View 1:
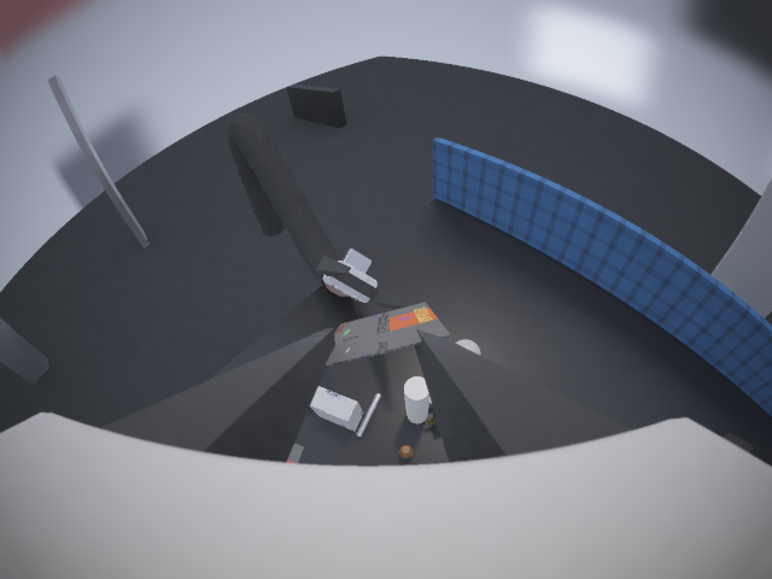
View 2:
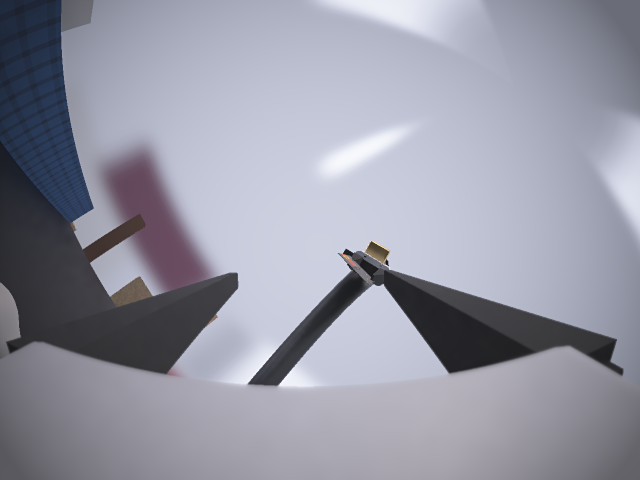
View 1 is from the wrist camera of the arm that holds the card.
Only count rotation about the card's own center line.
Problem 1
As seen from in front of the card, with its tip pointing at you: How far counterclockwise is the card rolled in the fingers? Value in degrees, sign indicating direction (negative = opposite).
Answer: -14
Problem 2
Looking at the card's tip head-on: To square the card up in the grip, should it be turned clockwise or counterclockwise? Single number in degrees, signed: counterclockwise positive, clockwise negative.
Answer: +14
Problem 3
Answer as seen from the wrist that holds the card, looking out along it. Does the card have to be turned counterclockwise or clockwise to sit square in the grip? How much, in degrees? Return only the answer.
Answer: Clockwise, 14°
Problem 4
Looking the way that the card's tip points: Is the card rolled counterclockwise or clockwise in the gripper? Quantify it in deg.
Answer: Counterclockwise, 14°
